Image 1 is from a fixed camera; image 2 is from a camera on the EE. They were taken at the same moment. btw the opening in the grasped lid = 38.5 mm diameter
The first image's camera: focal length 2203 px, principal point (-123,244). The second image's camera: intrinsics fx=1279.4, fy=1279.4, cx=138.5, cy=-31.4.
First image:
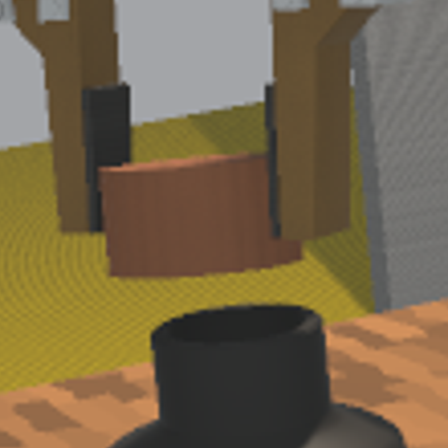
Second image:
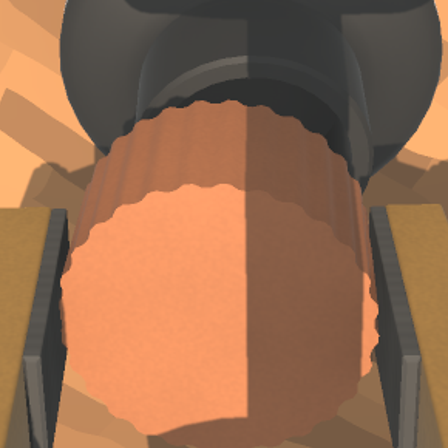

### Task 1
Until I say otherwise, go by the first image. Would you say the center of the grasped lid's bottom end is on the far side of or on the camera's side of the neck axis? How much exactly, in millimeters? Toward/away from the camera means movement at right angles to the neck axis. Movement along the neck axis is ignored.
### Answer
far side, 0.3 mm

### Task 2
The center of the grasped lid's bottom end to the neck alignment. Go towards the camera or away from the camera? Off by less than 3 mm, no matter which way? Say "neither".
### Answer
neither

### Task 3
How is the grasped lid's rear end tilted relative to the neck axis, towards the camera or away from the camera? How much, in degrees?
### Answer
away, 7°

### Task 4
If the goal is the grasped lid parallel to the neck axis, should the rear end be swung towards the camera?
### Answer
yes

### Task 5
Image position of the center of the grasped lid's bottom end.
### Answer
(205,266)

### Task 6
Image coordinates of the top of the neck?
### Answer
(235,324)

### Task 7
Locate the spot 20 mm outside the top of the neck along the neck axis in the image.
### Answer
(226,235)

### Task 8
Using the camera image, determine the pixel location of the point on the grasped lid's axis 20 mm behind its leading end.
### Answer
(197,176)

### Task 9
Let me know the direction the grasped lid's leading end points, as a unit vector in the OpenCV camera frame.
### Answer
[0.10, 0.99, 0.07]

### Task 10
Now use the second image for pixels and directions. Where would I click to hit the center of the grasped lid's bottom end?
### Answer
(223,227)

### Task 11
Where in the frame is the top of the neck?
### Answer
(252,160)

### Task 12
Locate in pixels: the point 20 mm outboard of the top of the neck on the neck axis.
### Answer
(255,244)

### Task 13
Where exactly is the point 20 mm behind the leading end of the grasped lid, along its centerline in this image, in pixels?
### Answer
(216,309)

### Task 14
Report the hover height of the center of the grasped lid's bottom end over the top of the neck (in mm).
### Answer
13.6 mm

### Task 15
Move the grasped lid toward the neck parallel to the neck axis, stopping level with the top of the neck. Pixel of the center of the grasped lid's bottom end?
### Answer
(223,172)

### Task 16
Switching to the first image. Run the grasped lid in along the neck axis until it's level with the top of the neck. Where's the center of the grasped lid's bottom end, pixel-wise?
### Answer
(212,326)
